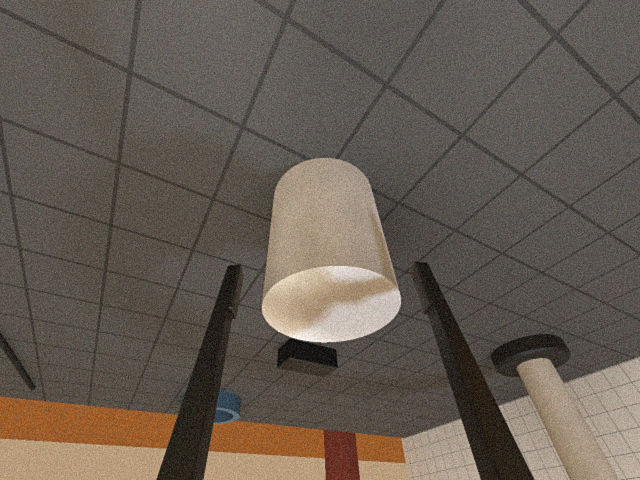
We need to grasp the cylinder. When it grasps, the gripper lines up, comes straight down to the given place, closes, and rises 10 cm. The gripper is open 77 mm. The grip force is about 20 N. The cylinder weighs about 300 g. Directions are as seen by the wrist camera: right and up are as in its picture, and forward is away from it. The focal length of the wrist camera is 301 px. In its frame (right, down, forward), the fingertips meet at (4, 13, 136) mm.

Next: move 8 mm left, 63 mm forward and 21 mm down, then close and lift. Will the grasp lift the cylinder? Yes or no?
No

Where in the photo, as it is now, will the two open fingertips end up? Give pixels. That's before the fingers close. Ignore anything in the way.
(254, 292) and (370, 289)

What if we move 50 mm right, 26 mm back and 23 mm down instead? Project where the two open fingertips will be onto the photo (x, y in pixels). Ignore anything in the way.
(363, 341) and (568, 336)
